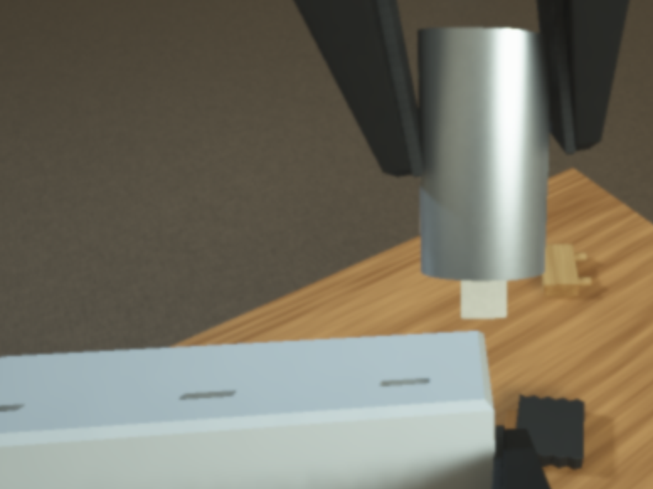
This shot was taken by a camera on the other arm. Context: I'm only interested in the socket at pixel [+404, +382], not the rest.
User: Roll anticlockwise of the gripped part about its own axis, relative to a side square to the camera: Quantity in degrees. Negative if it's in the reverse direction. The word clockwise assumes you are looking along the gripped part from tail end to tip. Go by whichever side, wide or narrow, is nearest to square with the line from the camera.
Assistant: +3
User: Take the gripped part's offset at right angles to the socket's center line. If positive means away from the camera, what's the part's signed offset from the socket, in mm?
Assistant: -3.3 mm
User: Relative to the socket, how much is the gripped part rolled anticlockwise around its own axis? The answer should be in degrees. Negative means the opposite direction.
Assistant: 0
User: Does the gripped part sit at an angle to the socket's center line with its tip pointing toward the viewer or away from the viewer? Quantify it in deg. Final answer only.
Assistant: 0°
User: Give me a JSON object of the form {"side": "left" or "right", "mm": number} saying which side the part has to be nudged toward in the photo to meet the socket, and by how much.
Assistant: {"side": "left", "mm": 11.8}
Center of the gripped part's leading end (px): (483,317)
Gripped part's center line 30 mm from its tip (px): (485,102)
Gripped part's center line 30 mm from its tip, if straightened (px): (477,102)
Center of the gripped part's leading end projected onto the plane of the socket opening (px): (485,385)
